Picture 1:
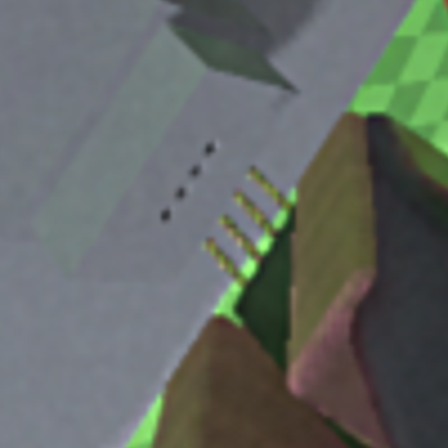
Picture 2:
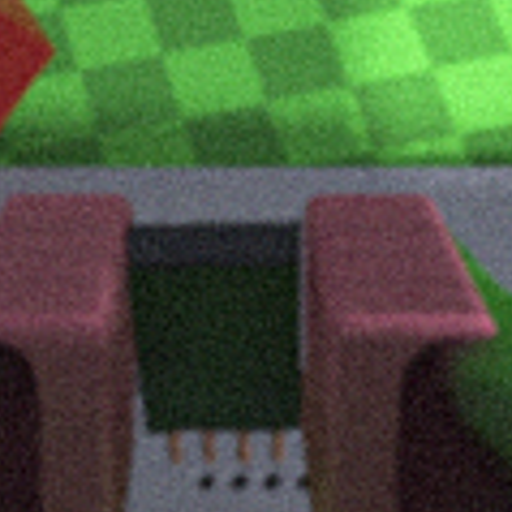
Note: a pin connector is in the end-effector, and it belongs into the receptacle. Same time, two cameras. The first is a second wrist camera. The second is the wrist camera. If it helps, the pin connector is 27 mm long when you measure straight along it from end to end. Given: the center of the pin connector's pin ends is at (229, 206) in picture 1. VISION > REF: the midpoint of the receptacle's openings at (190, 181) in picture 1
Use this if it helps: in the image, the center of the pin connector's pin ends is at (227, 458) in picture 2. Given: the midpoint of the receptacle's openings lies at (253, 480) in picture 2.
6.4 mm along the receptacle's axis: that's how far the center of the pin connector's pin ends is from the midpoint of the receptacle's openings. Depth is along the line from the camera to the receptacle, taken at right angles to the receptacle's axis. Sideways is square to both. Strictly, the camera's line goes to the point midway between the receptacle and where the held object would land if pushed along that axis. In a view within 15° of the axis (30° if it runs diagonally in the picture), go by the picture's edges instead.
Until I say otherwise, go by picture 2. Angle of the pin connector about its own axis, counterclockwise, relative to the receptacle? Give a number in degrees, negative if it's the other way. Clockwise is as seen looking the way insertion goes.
0
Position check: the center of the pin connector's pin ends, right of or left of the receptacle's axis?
Left
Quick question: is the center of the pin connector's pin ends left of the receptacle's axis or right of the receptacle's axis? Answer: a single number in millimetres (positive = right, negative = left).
-2.1
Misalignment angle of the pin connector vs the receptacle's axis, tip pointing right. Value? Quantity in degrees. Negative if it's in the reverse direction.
2
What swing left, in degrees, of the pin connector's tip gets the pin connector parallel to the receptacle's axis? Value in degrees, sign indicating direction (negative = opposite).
2
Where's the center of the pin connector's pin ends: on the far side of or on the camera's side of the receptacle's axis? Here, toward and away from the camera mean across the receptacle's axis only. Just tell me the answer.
Camera's side
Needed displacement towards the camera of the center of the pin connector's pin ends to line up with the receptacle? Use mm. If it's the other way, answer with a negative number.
-1.8
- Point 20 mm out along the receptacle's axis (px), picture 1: (319, 335)
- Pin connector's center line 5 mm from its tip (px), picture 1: (263, 242)
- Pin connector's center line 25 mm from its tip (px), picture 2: (214, 263)
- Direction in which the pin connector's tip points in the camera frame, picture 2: [0.04, 0.57, 0.82]
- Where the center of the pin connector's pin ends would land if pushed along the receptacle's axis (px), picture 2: (226, 500)
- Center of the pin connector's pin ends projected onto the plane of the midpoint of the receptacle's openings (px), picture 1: (190, 161)
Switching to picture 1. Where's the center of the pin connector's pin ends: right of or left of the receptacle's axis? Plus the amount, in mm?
Right, 1.3 mm
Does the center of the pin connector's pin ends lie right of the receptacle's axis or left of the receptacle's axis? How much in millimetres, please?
Right, 1.3 mm
